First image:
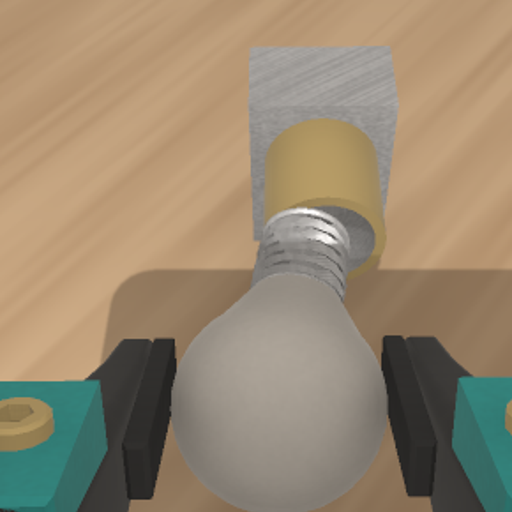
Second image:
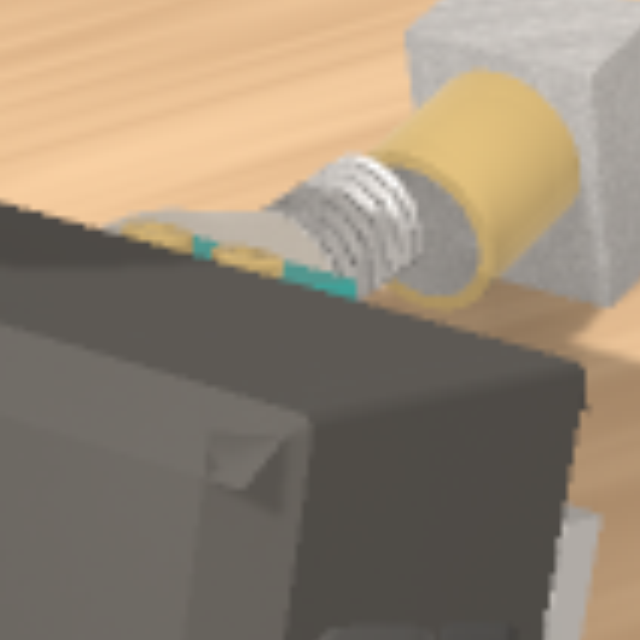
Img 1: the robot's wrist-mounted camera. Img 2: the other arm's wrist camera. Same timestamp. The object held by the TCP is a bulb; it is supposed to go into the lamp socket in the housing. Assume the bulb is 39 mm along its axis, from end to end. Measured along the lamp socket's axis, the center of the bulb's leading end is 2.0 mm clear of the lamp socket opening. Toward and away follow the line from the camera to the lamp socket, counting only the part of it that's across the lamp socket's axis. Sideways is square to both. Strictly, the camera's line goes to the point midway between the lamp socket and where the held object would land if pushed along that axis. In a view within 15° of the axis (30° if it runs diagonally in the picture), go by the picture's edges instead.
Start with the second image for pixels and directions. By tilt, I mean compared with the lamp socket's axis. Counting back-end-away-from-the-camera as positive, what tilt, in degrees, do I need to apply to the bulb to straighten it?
-6 degrees
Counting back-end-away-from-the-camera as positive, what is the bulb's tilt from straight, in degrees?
6 degrees
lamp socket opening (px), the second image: (416, 232)
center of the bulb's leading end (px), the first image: (306, 238)
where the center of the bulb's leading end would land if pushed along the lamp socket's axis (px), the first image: (305, 228)
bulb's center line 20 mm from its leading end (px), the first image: (286, 360)
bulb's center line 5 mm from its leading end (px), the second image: (340, 236)
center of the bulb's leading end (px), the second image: (376, 210)
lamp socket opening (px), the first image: (325, 243)
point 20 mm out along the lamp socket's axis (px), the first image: (331, 362)
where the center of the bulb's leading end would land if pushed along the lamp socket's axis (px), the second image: (388, 199)
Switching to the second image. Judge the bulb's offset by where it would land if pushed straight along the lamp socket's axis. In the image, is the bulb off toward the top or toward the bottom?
Top
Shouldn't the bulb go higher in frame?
No
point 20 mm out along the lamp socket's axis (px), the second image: (293, 347)
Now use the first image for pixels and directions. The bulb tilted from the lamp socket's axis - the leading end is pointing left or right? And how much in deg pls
8° right
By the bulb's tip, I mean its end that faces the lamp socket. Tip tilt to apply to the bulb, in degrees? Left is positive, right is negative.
+8°
